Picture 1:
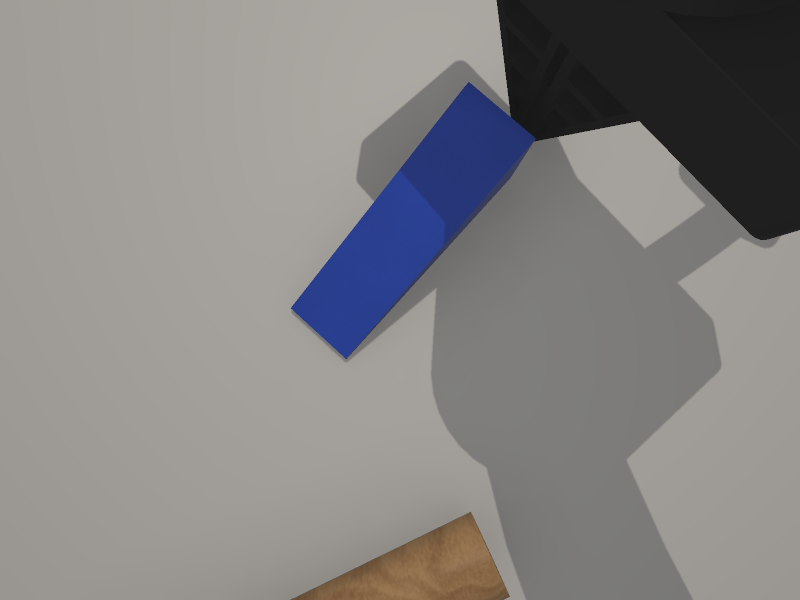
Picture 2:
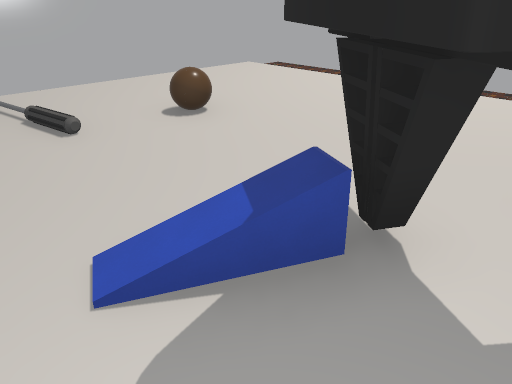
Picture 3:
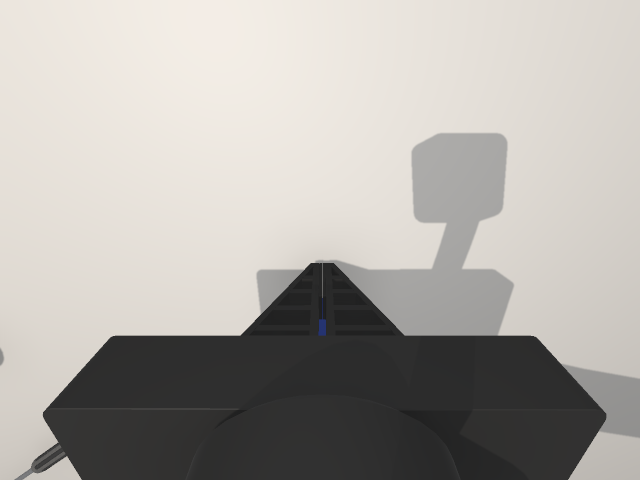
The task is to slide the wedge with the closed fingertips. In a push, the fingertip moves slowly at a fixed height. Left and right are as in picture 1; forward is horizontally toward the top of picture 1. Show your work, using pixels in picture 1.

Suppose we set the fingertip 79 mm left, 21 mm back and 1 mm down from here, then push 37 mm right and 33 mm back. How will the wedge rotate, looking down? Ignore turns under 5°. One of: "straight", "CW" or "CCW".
Center of mass: (427, 208)
Path: (339, 168) to (431, 249)
Looking along the push, its line passes 10 mm right of the center of mass.
Pushing on the right turns it counterclockwise.
Answer: CCW
